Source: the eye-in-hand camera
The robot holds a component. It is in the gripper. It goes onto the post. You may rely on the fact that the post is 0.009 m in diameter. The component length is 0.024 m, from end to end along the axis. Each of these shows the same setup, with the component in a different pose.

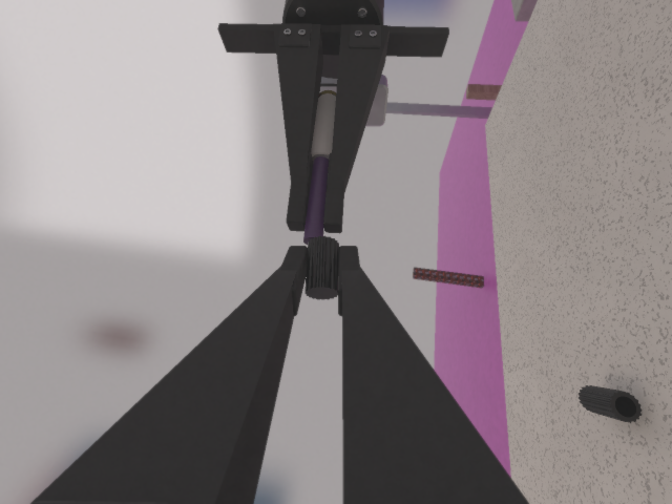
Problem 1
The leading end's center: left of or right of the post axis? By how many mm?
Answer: Right, 5 mm
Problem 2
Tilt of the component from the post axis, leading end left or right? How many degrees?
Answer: Left, 2.9°
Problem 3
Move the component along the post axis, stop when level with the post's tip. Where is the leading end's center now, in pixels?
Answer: [323, 242]

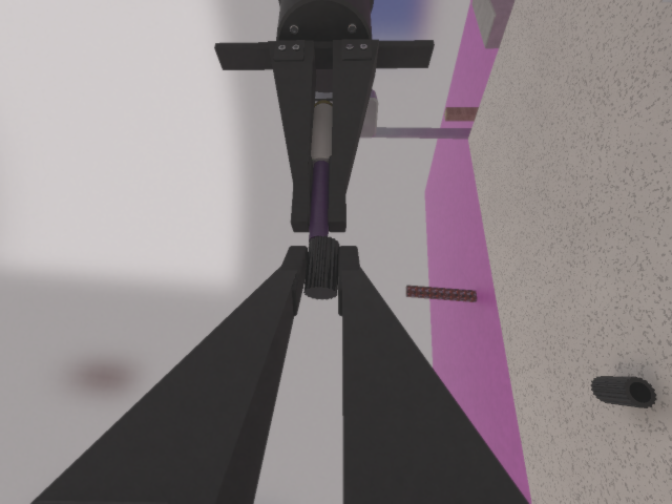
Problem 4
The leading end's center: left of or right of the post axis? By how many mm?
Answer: Right, 3 mm
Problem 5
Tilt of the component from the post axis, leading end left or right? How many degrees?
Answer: Right, 2.1°
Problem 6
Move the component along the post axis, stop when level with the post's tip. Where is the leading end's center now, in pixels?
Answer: [324, 240]

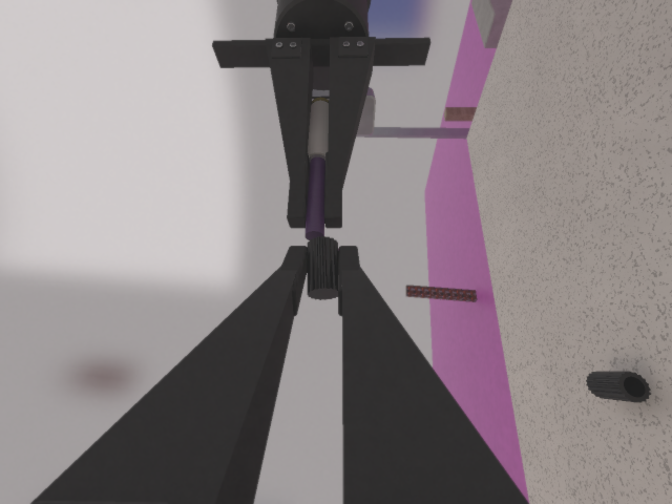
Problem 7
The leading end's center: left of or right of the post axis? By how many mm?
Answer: Right, 4 mm
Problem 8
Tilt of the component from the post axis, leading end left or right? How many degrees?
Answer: Left, 3.3°
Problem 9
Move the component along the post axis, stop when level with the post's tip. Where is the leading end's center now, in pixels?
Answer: [322, 236]

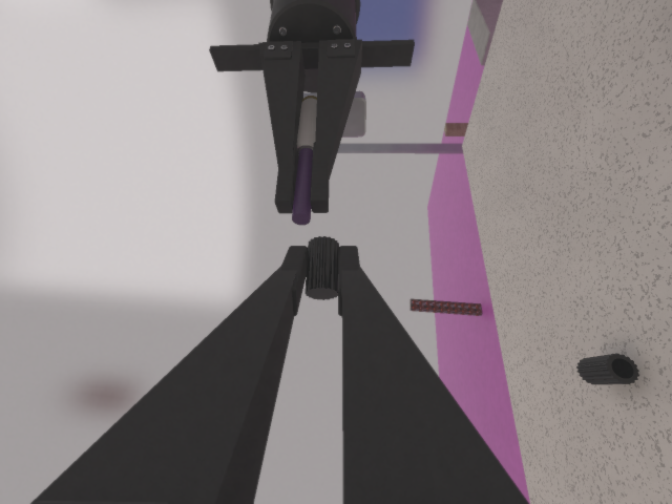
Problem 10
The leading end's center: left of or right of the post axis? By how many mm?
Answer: Right, 11 mm
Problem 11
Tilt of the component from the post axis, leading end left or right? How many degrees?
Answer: Left, 0.5°
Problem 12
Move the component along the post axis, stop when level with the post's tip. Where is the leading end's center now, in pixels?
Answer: [324, 219]

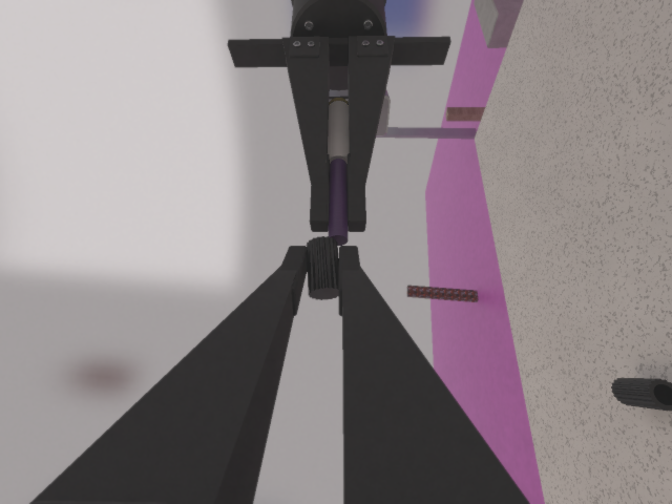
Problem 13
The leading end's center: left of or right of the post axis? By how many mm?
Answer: Left, 7 mm
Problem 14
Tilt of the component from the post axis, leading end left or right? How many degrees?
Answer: Left, 5.0°
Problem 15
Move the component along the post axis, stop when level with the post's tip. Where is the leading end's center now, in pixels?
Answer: [321, 242]

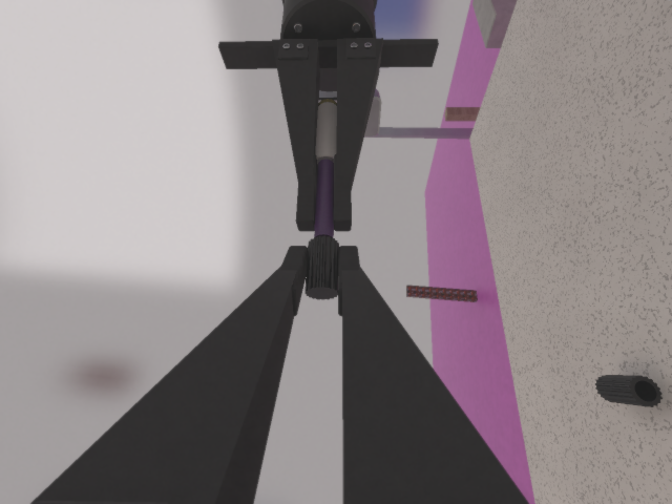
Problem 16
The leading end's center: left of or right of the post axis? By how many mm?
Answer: 0 mm
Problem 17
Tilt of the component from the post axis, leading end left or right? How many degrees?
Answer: 0.0°
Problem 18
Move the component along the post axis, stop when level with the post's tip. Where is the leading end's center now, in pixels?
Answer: [323, 239]

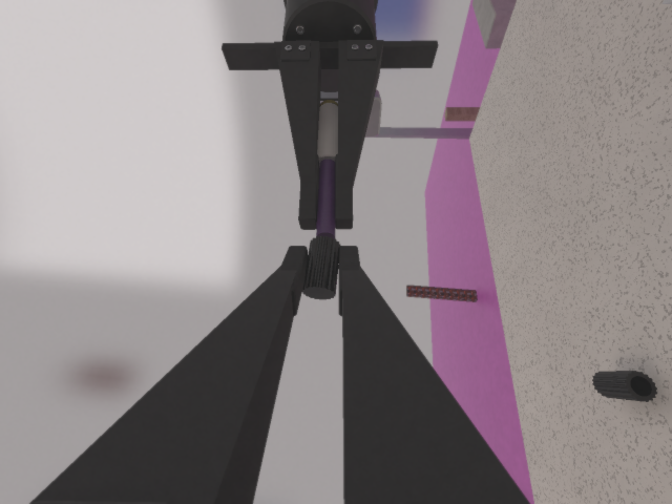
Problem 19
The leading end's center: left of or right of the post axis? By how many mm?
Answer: 0 mm
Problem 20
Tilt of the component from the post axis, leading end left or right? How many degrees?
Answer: Right, 5.1°
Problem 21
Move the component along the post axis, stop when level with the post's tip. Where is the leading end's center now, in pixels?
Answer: [325, 235]

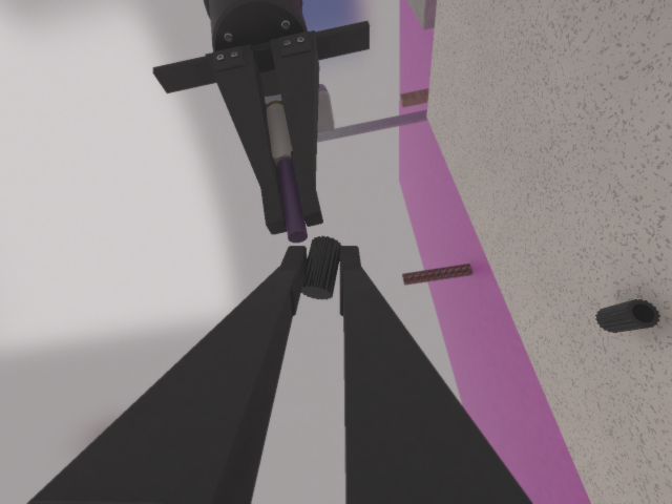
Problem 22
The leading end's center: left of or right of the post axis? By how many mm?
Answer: Right, 12 mm
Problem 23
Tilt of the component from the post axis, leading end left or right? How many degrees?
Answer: Right, 21.5°
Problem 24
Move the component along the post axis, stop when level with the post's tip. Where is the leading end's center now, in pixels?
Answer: [324, 236]
